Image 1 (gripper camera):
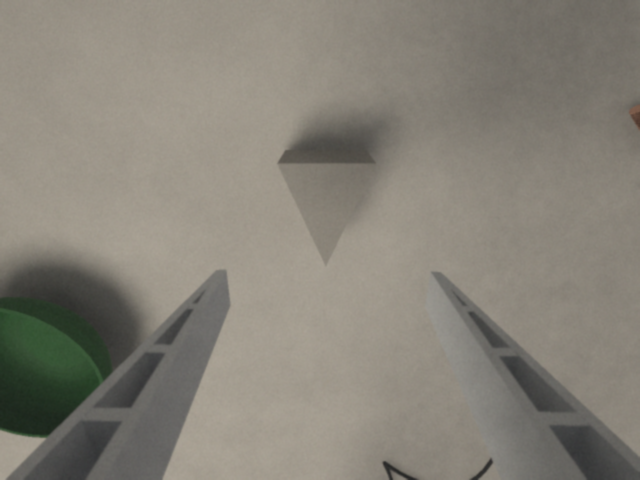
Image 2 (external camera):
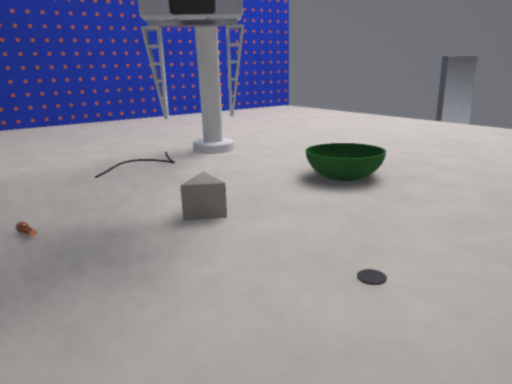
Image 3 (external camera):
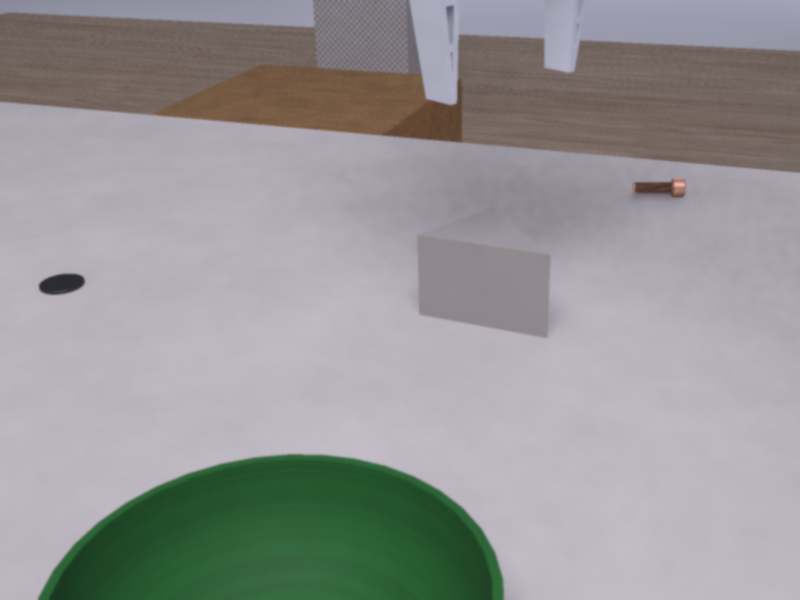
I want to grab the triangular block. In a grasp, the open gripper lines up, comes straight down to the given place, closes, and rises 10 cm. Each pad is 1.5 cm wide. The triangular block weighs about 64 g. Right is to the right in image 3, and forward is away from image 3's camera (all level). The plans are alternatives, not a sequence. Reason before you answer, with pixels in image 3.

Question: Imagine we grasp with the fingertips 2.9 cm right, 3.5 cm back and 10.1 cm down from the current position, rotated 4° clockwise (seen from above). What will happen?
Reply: Open fingertips: [512, 343] and [623, 295]
Their height above the table: 1.7 cm
Way in: clear.
Between the pads: nothing. They close 0.7 cm to the side of it.
Answer: The fingers miss it, and close on air.

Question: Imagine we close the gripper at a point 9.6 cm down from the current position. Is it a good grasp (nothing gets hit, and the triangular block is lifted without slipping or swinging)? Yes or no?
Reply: Open fingertips: [446, 301] and [549, 257]
Their height above the table: 2.2 cm
Way in: clear.
The fingers overlap it by 2.2 cm from their tips.
Width at the pads: 3.3 cm
Once gripped, the pads press on it about 25° from head-on.
Weight: about 64 g
Center of mass: [485, 271], 1.0 cm horizontally from the middle of where it's gripped
The pads can hold that.
Answer: Yes

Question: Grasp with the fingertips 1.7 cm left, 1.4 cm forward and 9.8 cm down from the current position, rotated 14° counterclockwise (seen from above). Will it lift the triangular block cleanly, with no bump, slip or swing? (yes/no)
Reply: Open fingertips: [423, 297] and [500, 246]
Their height above the table: 2.0 cm
Way in: clear.
The fingers overlap it by 2.3 cm from their tips.
Width at the pads: 5.0 cm
Once gripped, the pads press on it about 5° from head-on.
Weight: about 64 g
Center of mass: [485, 271], 1.5 cm horizontally from the middle of where it's gripped
The pads can hold that.
Answer: yes
